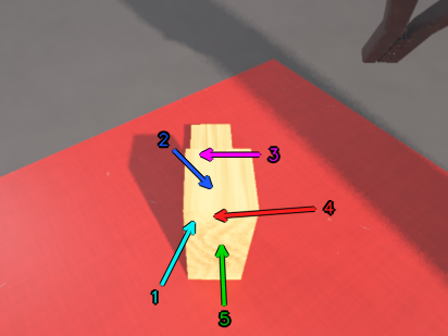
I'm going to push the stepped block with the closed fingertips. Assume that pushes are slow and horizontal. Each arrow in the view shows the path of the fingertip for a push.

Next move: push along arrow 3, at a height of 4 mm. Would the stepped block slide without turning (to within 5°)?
No.
